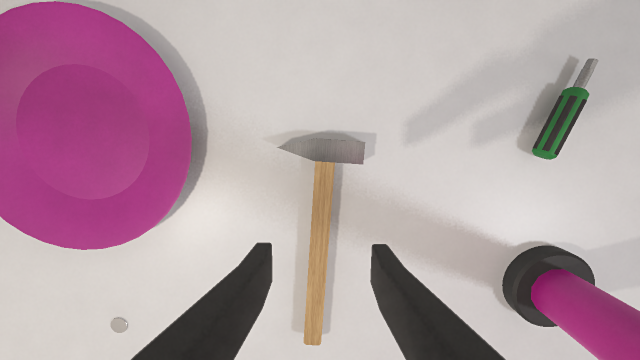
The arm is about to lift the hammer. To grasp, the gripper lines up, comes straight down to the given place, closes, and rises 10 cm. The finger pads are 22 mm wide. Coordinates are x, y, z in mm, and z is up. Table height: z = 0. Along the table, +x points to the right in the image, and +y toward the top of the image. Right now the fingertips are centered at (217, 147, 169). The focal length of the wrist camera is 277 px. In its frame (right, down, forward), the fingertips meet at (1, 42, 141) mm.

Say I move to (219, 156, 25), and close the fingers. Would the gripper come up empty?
Yes.

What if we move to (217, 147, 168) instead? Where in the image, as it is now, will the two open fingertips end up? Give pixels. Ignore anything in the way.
(272, 261) and (370, 262)

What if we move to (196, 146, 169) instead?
(231, 265) and (329, 266)

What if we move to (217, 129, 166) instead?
(274, 291) and (368, 293)

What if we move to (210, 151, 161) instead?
(261, 248) and (354, 249)

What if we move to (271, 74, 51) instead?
(351, 279) and (403, 279)

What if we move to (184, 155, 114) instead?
(239, 216) and (310, 217)

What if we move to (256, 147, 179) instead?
(351, 273) and (458, 274)
